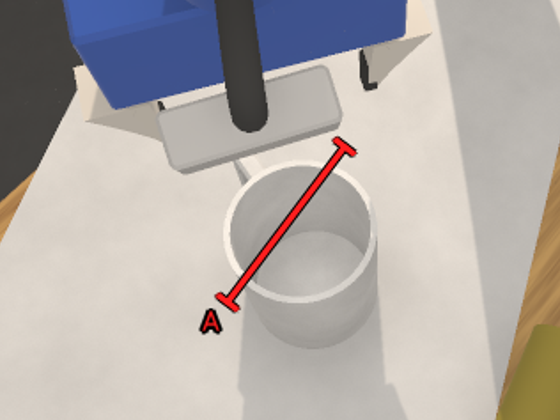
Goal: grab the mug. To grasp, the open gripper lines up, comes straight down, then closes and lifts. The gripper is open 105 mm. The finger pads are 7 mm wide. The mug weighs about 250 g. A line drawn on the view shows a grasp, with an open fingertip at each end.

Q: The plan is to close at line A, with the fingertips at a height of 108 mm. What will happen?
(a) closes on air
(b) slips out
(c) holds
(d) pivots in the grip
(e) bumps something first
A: a
